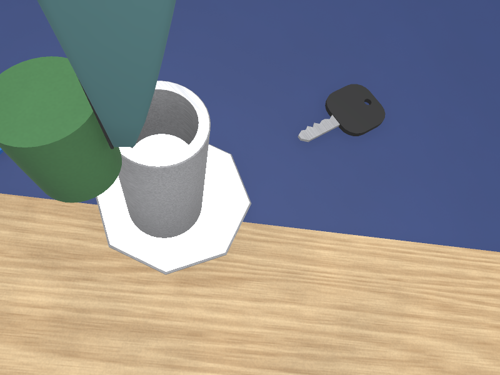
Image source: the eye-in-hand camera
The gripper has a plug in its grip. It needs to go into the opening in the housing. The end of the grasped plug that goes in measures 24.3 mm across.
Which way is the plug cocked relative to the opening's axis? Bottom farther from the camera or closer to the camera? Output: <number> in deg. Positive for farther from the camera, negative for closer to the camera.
-6.6

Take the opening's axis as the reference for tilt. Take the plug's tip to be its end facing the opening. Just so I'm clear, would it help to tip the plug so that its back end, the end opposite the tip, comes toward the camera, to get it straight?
Yes

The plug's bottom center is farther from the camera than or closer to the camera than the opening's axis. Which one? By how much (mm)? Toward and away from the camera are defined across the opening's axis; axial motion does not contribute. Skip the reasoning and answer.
14 mm closer

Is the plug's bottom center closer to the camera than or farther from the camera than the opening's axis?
closer
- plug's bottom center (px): [79, 165]
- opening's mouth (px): [158, 121]
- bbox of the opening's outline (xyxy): [117, 89, 198, 156]
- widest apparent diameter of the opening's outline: 81 px
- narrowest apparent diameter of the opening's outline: 67 px
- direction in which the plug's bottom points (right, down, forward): [0.00, 0.50, 0.87]
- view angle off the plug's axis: 37.8°
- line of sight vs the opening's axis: 33.3°
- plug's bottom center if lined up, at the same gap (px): [157, 108]
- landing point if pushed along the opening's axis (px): [85, 177]
